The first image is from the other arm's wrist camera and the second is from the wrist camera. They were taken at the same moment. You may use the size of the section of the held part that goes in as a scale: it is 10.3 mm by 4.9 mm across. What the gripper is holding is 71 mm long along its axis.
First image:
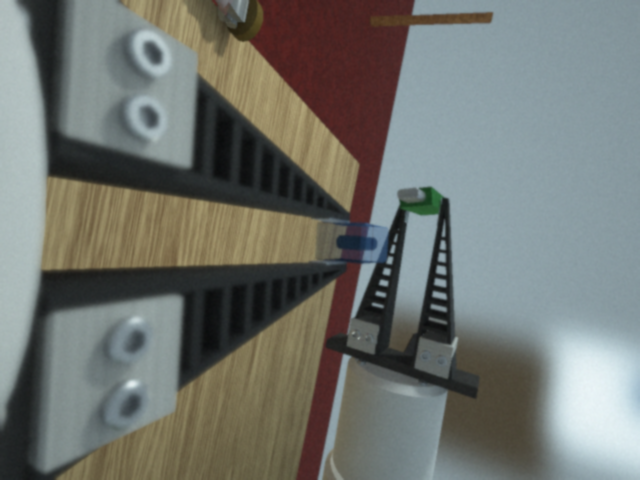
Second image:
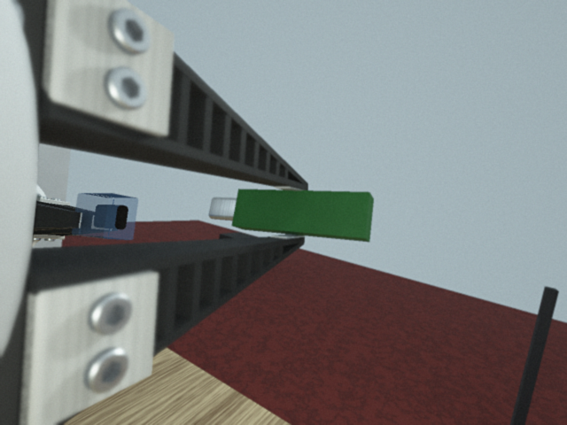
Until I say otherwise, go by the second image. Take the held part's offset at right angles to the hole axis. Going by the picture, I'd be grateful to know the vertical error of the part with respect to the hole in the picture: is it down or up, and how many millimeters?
Up, 5.9 mm
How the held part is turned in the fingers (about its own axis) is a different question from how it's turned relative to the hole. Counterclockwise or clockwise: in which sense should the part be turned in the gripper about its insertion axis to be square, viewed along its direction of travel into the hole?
Counterclockwise
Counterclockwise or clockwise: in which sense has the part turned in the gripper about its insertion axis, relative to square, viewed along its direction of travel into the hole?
Clockwise
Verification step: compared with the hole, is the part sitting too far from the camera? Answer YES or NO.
YES
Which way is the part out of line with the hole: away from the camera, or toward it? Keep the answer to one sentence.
It is out of line away from the camera.
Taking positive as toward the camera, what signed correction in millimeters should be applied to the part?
+25.3 mm
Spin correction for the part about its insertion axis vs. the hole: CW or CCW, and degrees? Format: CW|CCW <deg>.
CCW 6
